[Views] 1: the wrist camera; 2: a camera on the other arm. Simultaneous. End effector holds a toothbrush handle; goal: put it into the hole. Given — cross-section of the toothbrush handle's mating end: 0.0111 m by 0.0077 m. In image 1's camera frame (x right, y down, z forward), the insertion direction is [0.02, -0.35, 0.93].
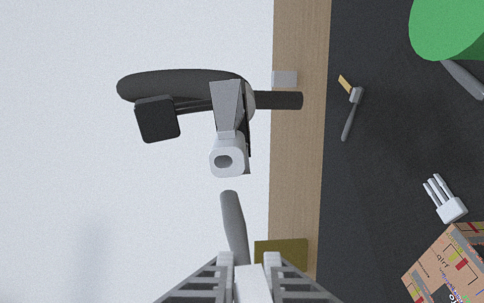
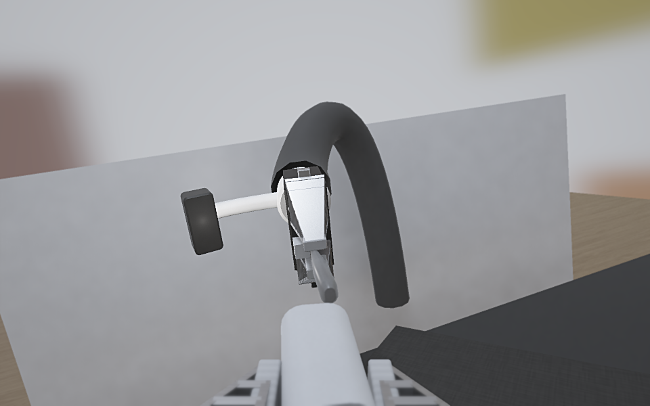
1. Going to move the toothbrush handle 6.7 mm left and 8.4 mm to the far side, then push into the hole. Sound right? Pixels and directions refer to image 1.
Not yet. That move goes the wrong way. Swing the toothbrush handle's rear end 9° left and 4° to the far side, pivoting on its leading end. Turn it 5° counterclockwise, as seen from its rear end. Shift the toothbrush handle 6.7 mm left and 8.4 mm to the near side. Then guide it straight in.
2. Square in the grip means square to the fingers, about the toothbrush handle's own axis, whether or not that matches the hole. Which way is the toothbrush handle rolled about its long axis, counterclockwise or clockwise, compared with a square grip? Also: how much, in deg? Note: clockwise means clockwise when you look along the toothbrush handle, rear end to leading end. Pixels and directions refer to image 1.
0°
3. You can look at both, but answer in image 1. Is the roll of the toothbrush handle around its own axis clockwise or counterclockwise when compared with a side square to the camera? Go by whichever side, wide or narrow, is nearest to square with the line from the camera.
clockwise
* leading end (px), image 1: (228, 193)
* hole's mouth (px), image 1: (223, 161)
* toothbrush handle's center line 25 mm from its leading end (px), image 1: (232, 215)
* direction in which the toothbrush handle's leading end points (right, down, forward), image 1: [-0.15, -0.32, 0.94]
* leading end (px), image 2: (330, 295)
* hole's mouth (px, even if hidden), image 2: (312, 329)
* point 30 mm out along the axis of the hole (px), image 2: (305, 284)
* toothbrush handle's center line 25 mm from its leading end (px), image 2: (322, 275)
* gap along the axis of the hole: 26.7 mm
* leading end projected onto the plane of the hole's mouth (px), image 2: (340, 337)
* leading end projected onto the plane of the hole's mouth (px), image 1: (230, 174)
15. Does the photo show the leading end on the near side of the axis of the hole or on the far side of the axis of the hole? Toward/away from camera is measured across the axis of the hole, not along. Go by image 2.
far side
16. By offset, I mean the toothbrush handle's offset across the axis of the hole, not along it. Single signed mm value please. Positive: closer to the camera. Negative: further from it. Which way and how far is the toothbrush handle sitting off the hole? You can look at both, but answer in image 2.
-5.6
